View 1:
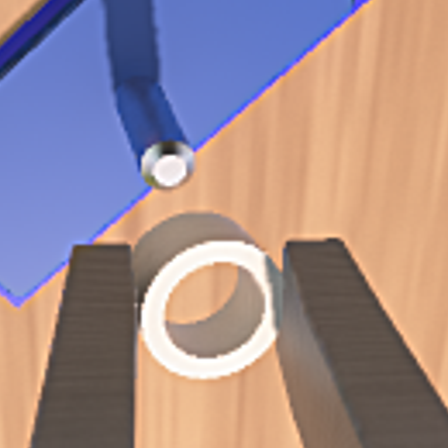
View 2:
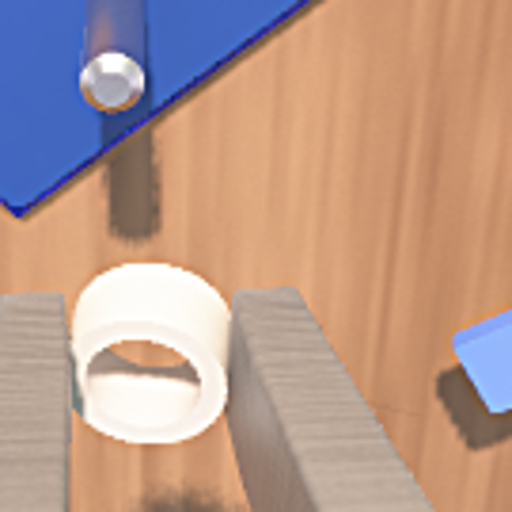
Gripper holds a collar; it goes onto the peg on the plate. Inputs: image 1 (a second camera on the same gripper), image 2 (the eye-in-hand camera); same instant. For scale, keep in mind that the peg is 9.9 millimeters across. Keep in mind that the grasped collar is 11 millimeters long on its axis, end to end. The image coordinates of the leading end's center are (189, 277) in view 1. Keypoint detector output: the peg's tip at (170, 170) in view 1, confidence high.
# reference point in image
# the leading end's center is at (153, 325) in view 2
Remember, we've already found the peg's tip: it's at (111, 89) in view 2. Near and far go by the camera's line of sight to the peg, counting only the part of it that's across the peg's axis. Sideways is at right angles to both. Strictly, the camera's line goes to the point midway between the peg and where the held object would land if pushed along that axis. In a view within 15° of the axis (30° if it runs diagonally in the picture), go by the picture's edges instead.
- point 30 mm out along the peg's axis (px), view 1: (204, 249)
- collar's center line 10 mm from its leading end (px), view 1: (212, 307)
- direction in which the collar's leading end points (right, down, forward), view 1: [-0.20, -0.41, 0.89]
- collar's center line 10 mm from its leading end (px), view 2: (143, 378)
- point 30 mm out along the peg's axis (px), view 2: (107, 193)
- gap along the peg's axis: 50.6 mm
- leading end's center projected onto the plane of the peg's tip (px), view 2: (152, 130)
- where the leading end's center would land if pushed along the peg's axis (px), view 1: (134, 136)
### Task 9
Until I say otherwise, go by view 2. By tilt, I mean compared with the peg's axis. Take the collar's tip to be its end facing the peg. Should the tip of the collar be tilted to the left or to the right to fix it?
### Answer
The tip should be tilted to the left.
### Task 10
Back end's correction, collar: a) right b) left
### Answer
a
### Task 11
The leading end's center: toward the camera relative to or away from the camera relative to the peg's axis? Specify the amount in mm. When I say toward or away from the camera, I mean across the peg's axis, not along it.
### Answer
away, 7.0 mm
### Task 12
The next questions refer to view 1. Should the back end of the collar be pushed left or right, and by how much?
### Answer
Left, 7.7°
